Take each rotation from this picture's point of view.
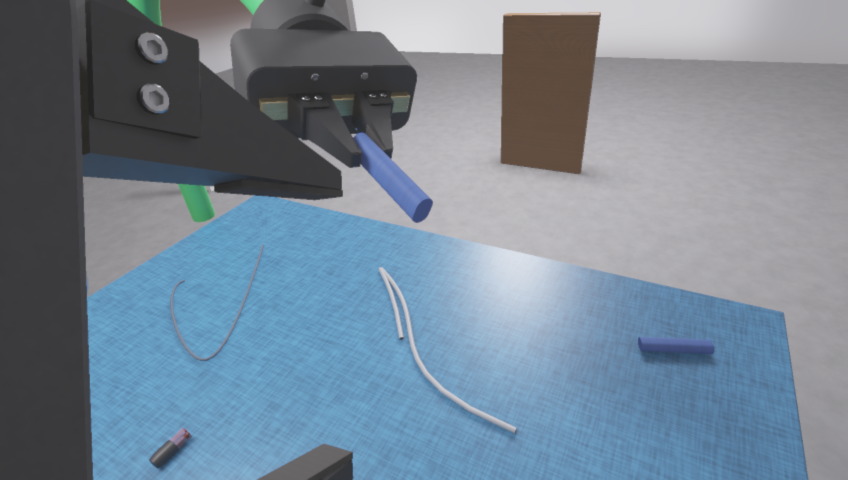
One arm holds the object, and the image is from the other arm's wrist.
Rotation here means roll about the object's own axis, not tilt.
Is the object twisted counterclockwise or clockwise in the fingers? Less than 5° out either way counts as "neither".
clockwise
